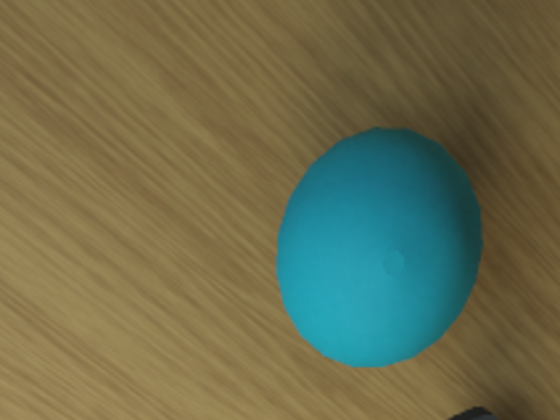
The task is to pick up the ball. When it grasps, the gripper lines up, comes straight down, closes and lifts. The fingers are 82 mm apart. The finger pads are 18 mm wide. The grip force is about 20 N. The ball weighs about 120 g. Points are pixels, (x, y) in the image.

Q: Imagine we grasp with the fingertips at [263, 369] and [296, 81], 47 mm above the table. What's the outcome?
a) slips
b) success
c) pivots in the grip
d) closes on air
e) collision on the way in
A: a
